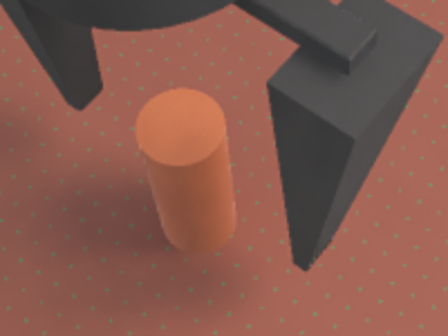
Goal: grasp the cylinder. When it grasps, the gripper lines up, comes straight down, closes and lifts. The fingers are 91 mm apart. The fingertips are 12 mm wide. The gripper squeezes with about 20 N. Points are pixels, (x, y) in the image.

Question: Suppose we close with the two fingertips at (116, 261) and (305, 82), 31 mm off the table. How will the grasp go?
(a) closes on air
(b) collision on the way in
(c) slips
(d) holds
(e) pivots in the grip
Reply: d
